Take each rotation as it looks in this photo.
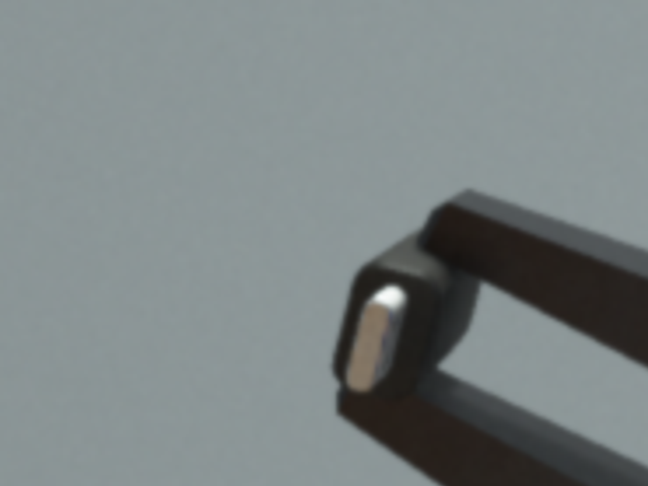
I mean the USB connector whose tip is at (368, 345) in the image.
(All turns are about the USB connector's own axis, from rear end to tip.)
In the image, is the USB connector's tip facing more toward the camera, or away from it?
Toward
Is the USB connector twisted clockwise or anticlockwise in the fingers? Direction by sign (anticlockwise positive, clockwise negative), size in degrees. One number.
13
